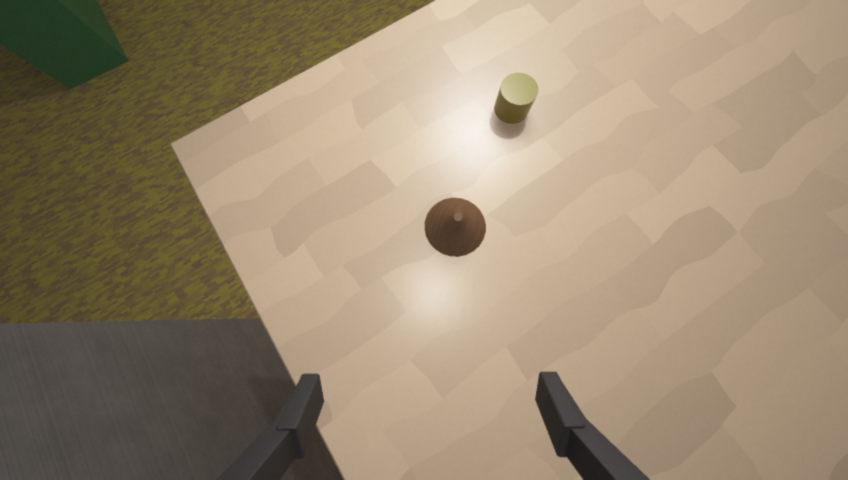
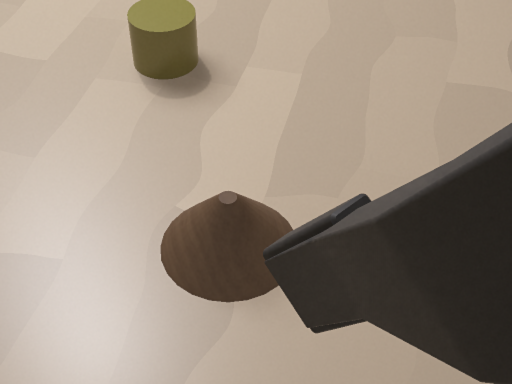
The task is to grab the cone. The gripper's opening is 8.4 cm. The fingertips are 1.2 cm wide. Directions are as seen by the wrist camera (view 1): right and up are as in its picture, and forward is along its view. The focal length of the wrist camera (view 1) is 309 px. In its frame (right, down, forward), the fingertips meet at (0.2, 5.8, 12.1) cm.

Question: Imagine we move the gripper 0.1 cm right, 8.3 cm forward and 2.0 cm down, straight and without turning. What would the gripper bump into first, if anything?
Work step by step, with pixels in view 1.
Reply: Path of the gripper's tip: (429, 386) to (428, 357)
Height above the table: 13.5 cm to 5.0 cm
Nothing is in the way.
Answer: Nothing
